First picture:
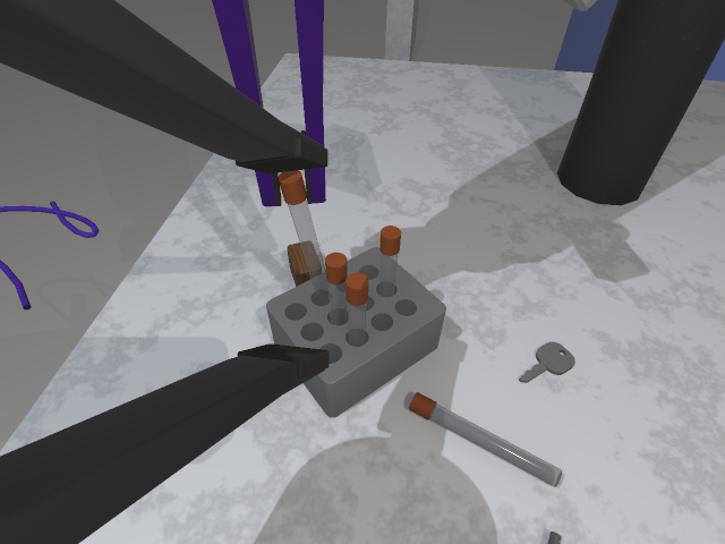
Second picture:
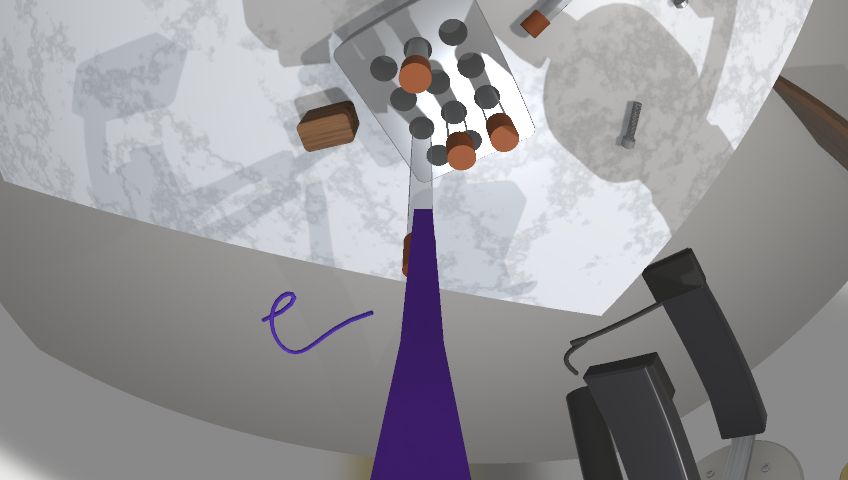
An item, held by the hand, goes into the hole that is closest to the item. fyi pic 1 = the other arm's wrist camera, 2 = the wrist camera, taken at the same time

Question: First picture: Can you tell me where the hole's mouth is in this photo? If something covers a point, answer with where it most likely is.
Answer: (321, 297)

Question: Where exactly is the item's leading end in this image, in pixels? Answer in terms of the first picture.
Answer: (323, 292)

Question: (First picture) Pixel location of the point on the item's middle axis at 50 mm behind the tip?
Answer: (305, 228)

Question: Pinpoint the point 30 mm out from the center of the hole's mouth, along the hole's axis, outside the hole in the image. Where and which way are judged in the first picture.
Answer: (318, 262)

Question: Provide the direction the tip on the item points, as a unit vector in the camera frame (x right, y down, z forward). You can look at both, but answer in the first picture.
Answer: [0.13, 0.68, 0.72]

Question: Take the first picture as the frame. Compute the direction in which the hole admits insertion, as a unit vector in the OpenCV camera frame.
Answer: [0.00, 0.70, 0.72]

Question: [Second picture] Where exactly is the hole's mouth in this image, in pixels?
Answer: (421, 128)

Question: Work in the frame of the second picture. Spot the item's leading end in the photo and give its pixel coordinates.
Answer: (421, 129)

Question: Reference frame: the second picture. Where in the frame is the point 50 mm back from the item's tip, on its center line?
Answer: (420, 201)

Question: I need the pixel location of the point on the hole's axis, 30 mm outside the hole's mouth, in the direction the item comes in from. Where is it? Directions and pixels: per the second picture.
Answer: (421, 157)

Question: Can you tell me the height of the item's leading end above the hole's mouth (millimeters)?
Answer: 4.9 mm

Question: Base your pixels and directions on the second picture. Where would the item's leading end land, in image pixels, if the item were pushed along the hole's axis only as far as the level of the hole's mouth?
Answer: (422, 125)

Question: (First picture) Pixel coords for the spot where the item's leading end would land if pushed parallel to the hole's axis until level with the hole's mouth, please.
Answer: (324, 297)

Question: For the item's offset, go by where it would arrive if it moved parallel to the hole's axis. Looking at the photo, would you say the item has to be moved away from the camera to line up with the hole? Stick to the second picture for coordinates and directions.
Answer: Yes

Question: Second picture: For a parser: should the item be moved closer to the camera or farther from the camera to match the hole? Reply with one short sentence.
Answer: It should be moved farther from the camera.

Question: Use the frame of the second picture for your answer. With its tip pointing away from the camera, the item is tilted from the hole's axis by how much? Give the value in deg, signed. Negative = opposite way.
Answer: -8

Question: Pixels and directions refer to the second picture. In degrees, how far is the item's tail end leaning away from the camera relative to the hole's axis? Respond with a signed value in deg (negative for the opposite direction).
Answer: 8
